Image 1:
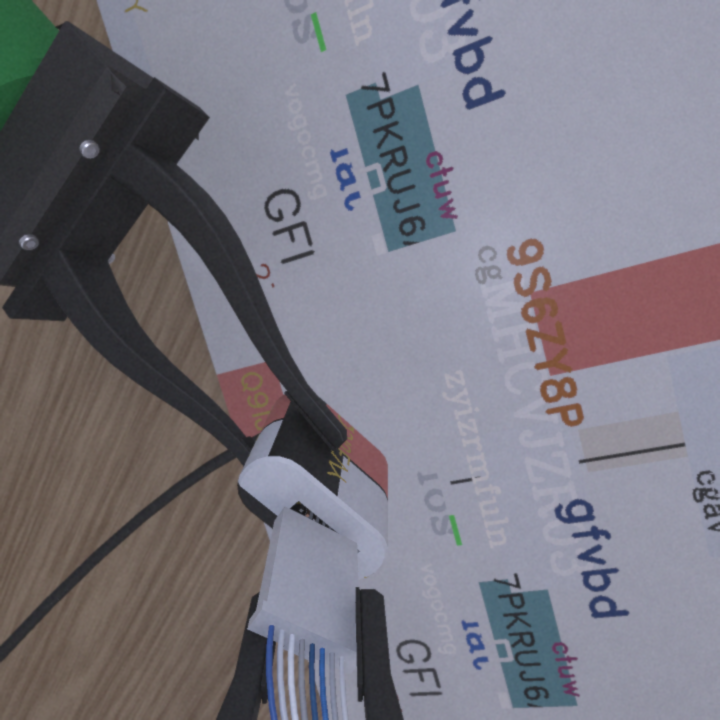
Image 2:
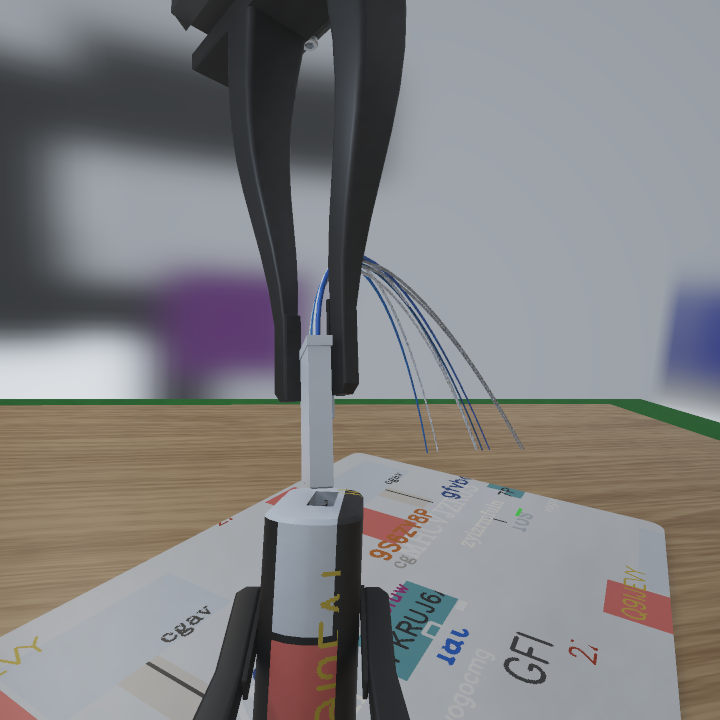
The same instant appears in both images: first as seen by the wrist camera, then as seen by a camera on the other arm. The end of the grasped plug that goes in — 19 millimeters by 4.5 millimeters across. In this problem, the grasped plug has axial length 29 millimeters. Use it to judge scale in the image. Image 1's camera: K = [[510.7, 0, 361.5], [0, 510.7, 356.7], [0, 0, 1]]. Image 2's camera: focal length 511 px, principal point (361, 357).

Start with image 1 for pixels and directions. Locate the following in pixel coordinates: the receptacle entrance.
(322, 532)
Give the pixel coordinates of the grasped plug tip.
(316, 531)
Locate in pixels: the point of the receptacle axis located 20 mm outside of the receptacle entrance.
(310, 601)
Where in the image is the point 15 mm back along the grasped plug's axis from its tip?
(312, 580)
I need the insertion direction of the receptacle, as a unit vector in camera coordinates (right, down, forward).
[0.05, -0.35, 0.93]
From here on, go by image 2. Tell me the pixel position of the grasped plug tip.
(316, 484)
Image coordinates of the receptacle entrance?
(323, 498)
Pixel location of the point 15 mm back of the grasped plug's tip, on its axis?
(315, 411)
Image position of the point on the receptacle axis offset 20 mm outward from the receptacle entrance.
(328, 403)
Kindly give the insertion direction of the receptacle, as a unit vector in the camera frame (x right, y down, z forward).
[-0.04, 0.99, -0.12]
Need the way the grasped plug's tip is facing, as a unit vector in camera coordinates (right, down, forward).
[0.03, 0.99, -0.16]
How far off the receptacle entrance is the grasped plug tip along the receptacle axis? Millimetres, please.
3.0 mm
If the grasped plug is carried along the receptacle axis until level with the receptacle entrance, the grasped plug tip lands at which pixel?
(315, 499)
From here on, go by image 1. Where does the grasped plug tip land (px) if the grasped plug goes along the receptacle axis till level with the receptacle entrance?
(318, 522)
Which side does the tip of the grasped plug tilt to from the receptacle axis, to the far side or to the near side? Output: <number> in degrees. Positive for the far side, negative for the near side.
+2.1
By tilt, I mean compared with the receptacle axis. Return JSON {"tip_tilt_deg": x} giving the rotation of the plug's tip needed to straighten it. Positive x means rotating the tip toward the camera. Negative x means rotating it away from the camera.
{"tip_tilt_deg": 2.1}
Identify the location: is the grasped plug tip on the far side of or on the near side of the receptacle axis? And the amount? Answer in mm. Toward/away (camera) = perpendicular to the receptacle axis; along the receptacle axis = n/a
2.7 mm to the near side
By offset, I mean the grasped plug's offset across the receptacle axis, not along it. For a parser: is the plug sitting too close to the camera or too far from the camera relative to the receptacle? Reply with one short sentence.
It is too close to the camera.
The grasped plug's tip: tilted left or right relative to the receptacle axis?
Left
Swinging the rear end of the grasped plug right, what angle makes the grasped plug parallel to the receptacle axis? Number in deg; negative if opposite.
-4.2
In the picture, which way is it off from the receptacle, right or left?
left
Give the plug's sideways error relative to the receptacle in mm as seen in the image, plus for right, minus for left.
-1.4 mm
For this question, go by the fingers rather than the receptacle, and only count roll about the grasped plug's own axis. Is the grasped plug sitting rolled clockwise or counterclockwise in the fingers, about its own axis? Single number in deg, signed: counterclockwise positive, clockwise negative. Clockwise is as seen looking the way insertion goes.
-31.8
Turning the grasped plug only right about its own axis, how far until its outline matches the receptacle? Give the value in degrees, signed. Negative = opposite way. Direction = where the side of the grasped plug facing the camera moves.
+11.8
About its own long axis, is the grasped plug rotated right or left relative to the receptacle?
Left
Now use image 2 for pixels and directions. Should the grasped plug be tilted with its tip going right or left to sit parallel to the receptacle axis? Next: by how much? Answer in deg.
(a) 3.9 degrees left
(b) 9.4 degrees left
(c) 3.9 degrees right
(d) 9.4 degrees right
a
